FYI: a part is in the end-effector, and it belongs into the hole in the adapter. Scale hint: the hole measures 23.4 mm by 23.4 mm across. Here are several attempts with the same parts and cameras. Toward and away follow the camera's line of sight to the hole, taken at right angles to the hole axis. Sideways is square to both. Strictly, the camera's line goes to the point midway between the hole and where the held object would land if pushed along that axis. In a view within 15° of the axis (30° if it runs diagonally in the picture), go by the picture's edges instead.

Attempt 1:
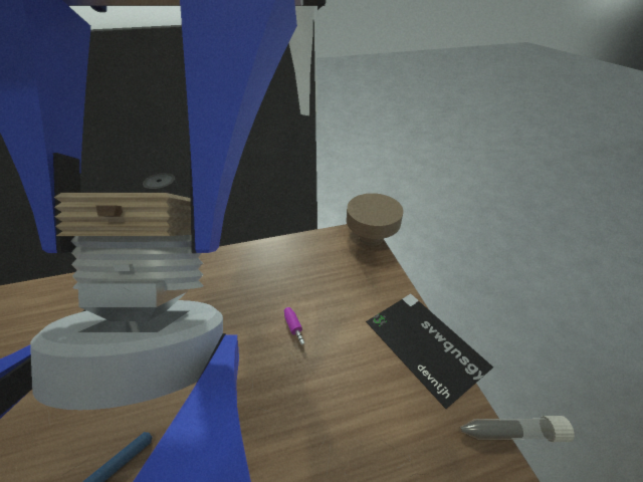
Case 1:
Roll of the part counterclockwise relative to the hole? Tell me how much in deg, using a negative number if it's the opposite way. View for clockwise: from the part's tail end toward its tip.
0.0
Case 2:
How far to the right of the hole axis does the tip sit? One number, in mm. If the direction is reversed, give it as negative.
0.0
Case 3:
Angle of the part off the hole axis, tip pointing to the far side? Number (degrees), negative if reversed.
0.0
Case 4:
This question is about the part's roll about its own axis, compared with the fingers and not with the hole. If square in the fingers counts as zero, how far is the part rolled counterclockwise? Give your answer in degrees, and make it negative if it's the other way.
0.0
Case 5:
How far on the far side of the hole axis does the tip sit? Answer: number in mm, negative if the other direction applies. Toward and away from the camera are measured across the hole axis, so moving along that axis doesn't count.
0.0
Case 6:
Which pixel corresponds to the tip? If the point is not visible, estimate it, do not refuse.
(139, 315)

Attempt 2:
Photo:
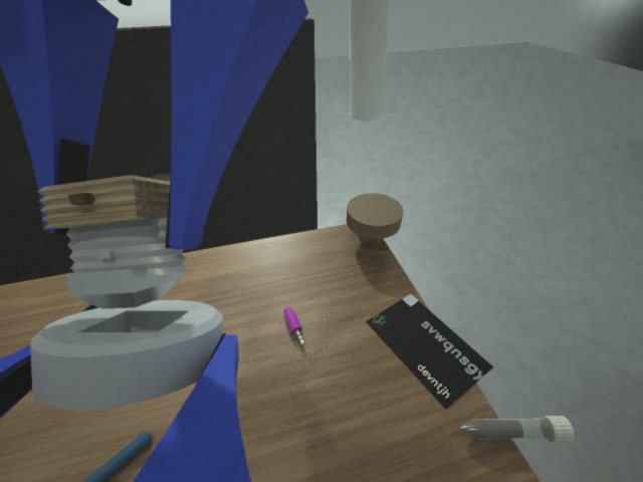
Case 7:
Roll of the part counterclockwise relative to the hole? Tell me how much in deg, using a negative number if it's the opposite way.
-11.0
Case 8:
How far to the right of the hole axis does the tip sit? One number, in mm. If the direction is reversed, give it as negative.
-1.9
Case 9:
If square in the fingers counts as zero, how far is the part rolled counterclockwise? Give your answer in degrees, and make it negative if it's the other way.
0.8
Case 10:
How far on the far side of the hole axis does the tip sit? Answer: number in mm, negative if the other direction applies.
2.1
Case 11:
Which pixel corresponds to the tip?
(132, 303)

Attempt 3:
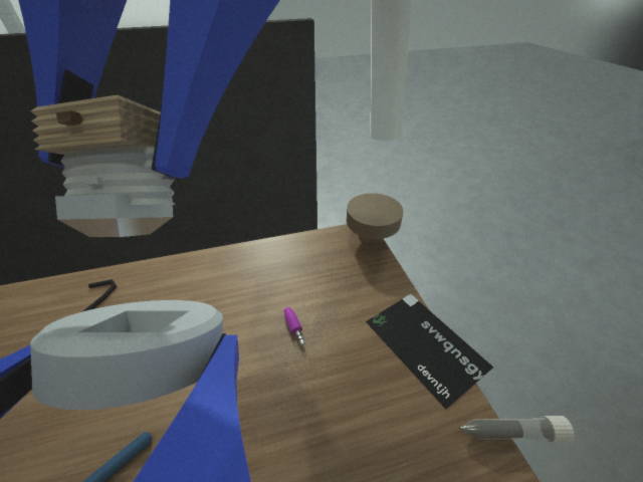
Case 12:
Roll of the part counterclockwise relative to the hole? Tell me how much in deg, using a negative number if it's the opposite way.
-15.6
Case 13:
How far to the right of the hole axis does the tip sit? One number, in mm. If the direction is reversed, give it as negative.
-4.7
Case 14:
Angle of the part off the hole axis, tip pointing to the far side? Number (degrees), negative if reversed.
1.4
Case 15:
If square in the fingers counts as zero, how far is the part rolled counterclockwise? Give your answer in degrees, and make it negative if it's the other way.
0.7
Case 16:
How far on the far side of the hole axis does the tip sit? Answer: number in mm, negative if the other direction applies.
4.2
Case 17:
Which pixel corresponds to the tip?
(120, 235)

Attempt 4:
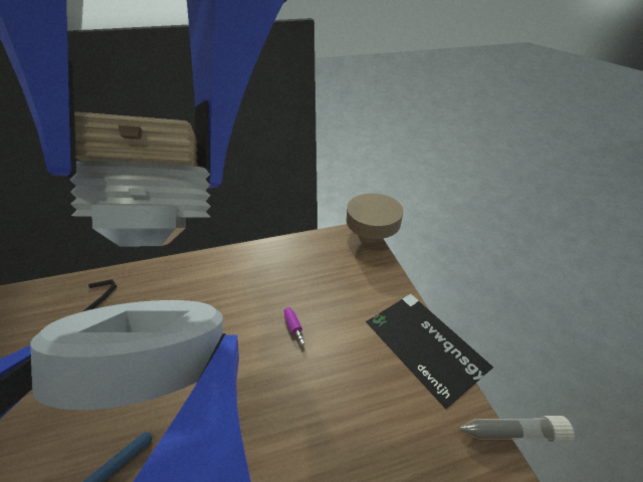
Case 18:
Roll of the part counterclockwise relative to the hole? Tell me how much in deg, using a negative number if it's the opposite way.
15.3
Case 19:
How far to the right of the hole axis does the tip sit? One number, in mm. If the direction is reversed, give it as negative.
2.3
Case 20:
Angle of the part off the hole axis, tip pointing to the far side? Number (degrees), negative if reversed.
0.0
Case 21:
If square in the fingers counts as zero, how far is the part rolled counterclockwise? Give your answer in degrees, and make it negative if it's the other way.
-28.9
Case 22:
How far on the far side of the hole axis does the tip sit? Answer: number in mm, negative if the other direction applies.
3.3
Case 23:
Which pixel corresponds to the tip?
(145, 245)

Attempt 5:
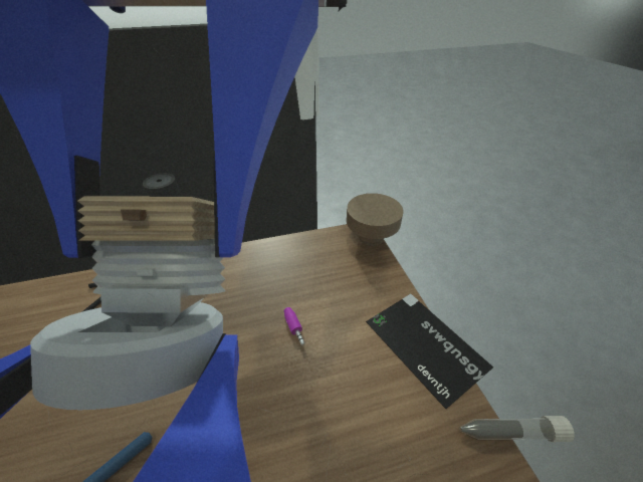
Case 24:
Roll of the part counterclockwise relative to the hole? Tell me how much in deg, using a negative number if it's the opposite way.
0.3
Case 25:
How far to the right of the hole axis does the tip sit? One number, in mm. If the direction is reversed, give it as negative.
6.0
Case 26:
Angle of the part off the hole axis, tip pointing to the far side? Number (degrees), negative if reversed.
0.2
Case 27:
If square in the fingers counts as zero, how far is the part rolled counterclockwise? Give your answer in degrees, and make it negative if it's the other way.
0.0
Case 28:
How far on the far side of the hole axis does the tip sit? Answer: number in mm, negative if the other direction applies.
-4.9
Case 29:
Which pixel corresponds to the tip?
(160, 320)
